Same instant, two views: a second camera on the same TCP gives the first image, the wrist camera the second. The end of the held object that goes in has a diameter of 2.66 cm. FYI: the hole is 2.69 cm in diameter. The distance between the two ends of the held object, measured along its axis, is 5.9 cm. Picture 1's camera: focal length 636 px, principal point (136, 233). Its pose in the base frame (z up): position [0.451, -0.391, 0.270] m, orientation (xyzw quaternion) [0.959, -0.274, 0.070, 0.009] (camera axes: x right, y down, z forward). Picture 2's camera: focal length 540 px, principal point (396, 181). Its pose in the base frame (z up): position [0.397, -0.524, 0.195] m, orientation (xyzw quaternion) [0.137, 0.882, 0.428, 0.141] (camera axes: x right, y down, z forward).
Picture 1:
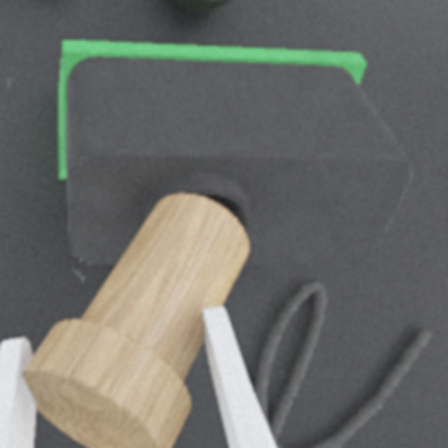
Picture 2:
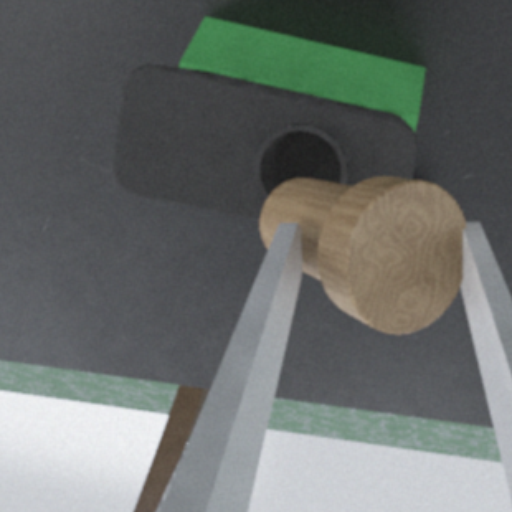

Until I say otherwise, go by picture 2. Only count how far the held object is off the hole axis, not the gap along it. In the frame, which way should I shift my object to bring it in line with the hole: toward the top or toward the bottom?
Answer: top

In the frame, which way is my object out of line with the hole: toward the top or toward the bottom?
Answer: bottom

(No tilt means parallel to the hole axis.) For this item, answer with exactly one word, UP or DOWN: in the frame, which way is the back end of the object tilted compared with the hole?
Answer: UP

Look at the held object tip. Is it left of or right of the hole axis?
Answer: right

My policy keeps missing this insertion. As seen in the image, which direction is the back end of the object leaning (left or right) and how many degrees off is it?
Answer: Right, 34 degrees

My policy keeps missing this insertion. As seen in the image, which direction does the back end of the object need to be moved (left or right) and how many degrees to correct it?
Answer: Left, 34 degrees
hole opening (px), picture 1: (200, 230)
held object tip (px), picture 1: (203, 227)
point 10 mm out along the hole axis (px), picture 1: (206, 254)
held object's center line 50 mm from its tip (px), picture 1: (110, 386)
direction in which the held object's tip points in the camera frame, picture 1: [0.46, -0.69, 0.56]
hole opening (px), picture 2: (300, 171)
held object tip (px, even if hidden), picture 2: (298, 220)
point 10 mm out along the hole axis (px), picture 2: (295, 176)
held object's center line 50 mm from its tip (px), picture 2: (391, 250)
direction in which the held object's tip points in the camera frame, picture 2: [-0.58, -0.09, 0.81]
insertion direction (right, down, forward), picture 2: [-0.03, -0.16, 0.99]
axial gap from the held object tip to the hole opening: 12.8 mm
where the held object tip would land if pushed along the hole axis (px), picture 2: (304, 211)
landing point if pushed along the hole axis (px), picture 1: (194, 195)

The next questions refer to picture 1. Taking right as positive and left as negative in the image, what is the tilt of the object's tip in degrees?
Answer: 34°
